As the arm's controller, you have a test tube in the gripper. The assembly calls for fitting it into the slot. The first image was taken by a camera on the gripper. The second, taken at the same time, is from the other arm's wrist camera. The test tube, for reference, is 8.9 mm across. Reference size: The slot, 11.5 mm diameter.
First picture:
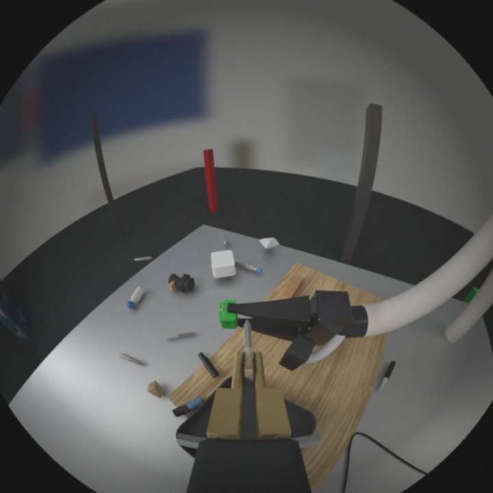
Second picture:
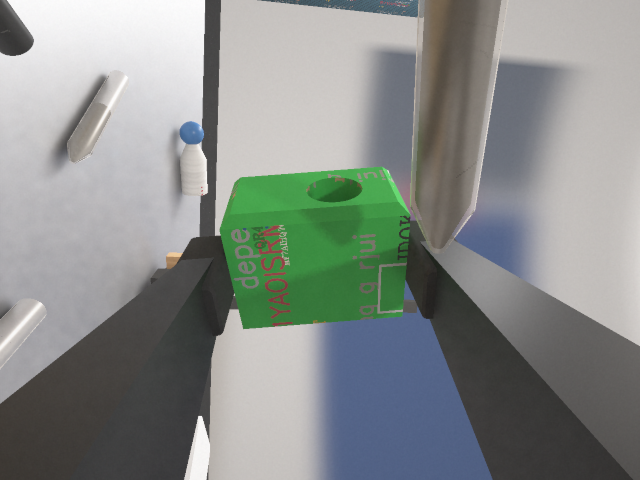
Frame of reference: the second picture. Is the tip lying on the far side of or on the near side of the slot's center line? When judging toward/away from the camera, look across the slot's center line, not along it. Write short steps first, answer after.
The second picture: tip at x=437, y=249, slot at x=334, y=189
The first picture: tip at x=247, y=320, slot at x=228, y=323
Let g be the gap along the axis, d the offset away from the second picture's camera, and s the offset to the right in the second picture
s ≈ 18.3 mm
In the second picture it looks -9.9 mm out along the axis: 0.9 g + 0.44 d - 0.06 s = -9.9
In the first picture it looks 22.2 mm across the axis (right is positive): -1.0 d + 0.07 s = 22.2
Solving: g = 0.4 mm, d = -20.9 mm
Answer: Near side

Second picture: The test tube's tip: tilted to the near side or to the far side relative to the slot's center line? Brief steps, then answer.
Tip at x=437, y=249
30 mm back along its center line: x=459, y=29
If it were straight, that would be at x=467, y=27
The difference has a component of 2.6 px to the near side
At about 1.79 px/mm, that's 2.6 / 1.79 = 1.5 mm
Its rear end leans asin(1.5 / 30) = 3° that way, so its tip points to the far side
Answer: Far side

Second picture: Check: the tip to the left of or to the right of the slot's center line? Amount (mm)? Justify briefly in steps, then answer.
Tip at x=437, y=249, slot at x=334, y=189
Gap along the axis ≈ 0.2 mm
Pushed straight in, it lands at x=437, y=250
Its miss has a component of 102.7 px right
Scale that way ≈ 5.62 px/mm
Offset = 102.7 / 5.62 = 18.3 mm
Answer: 18.3 mm right

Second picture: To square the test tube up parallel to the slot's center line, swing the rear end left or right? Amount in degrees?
2° right

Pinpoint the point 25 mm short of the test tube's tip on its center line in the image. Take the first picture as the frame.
x=248, y=339

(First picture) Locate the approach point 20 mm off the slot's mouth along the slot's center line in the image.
x=227, y=338

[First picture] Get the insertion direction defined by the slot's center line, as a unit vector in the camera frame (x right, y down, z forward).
[0.00, -0.70, 0.71]

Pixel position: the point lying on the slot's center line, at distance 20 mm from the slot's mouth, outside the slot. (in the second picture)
x=329, y=86

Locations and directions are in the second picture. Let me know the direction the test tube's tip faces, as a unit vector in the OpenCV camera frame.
[0.10, 0.81, 0.58]

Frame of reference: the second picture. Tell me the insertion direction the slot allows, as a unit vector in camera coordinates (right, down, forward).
[0.06, 0.83, 0.55]

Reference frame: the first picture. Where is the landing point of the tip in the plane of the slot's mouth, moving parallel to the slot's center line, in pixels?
x=247, y=319

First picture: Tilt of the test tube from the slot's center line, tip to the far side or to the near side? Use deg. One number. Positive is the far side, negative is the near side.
-2

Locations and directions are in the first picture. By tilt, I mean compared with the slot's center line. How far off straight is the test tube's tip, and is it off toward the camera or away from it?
2°, toward the camera
